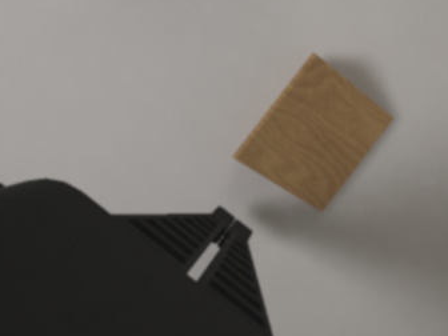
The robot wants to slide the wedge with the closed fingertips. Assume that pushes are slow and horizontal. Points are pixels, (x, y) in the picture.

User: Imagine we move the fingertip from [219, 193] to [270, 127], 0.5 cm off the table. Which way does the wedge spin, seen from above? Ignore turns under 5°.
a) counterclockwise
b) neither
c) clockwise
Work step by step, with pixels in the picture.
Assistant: In the picture, it goes mostly up.
The center of mass is at [307, 127].
The push's line passes left of the center of mass.
Pushing up, left of the center of mass, turns it clockwise.
Answer: c
